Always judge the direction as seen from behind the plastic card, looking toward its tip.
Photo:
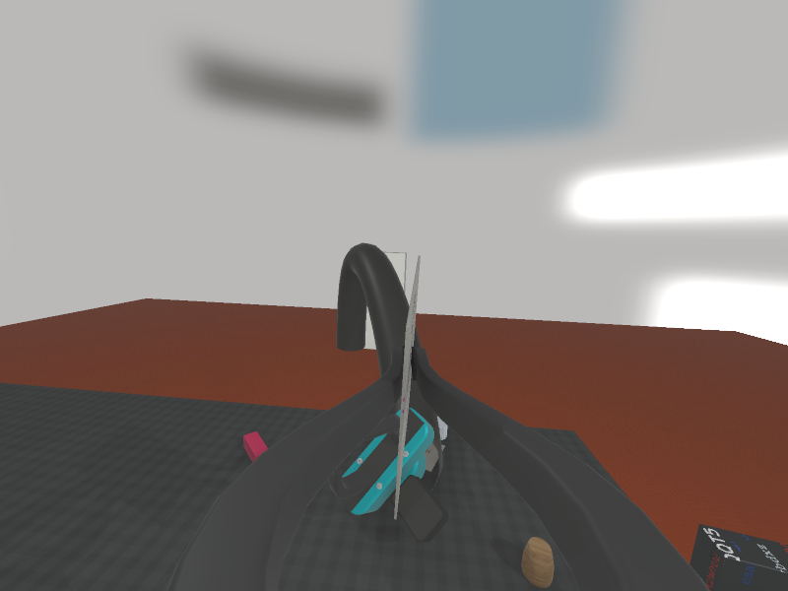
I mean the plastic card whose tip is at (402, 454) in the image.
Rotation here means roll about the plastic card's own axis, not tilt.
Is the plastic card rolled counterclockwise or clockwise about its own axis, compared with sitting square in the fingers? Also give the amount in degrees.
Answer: clockwise, 7 degrees
